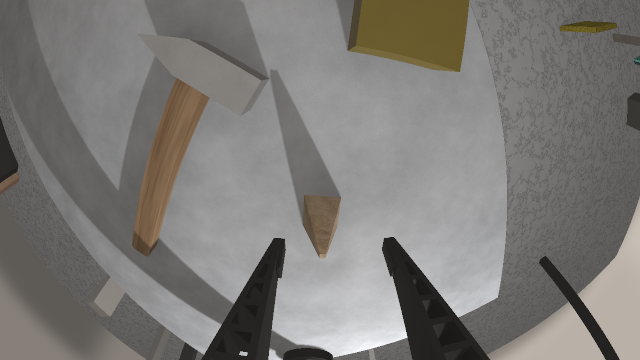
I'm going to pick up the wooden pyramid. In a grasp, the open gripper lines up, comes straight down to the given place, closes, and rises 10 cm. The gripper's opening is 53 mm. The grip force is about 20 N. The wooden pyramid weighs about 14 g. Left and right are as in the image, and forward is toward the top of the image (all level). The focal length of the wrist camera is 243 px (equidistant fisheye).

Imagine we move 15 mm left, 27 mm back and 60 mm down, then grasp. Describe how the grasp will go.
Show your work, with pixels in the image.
Open fingertips: (277, 220) and (343, 220)
Their height above the table: 24 mm
Way in: clear.
The fingers overlap it by 32 mm from their tips.
Width at the pads: 20 mm
Once gripped, the pads press on it about 15° from head-on.
Weight: about 14 g
Center of mass: (321, 222), 6 mm horizontally from the middle of where it's gripped
The pads can hold that.
Answer: It's held firmly, and lifts cleanly.

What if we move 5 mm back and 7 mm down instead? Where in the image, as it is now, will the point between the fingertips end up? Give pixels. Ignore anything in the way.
(333, 242)

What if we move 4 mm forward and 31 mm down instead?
(332, 207)

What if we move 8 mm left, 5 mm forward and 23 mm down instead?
(319, 213)

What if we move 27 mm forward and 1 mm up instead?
(336, 202)
